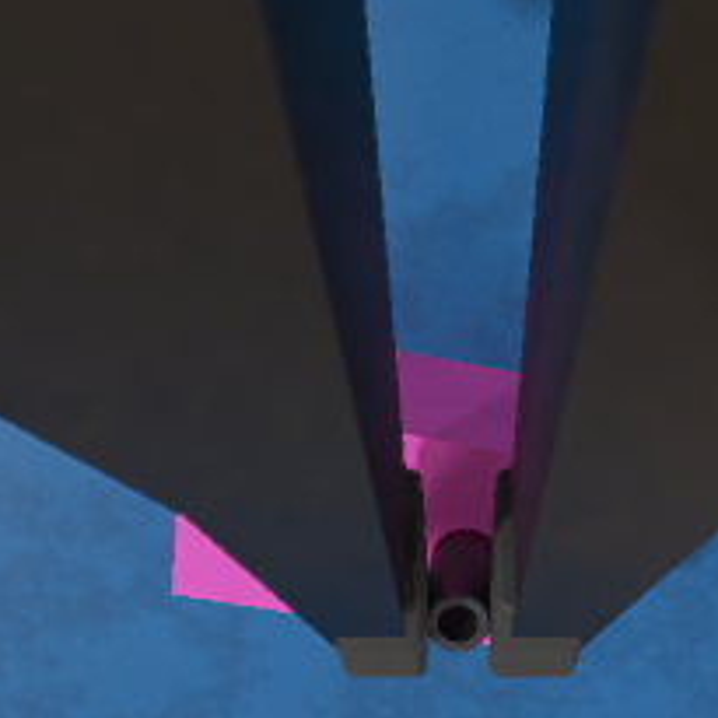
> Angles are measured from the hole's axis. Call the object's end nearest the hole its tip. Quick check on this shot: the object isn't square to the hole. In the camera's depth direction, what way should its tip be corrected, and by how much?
Toward the camera, 6°
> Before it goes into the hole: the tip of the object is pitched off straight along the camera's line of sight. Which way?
Away from the lens
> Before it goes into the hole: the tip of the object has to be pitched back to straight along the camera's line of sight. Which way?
Toward the lens
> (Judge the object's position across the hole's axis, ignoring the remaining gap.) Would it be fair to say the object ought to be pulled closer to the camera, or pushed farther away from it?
pushed
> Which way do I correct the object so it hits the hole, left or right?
right
